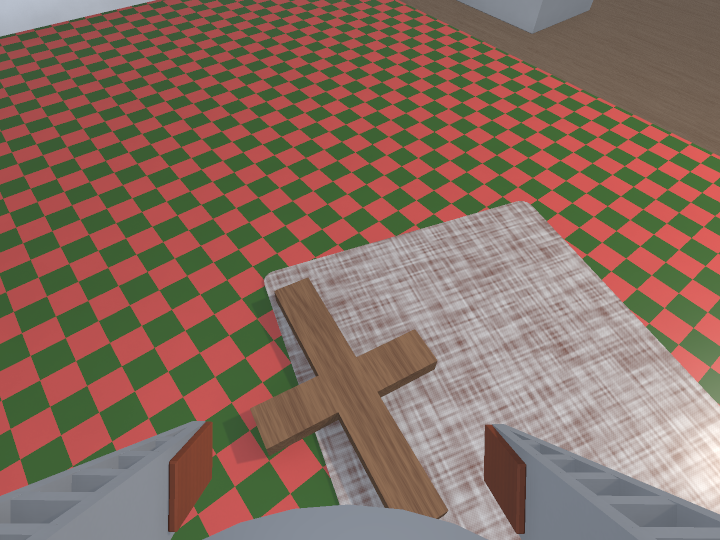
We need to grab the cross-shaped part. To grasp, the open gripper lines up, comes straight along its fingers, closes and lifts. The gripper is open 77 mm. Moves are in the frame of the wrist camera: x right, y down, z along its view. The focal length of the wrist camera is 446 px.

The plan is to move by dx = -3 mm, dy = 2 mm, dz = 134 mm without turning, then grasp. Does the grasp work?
No
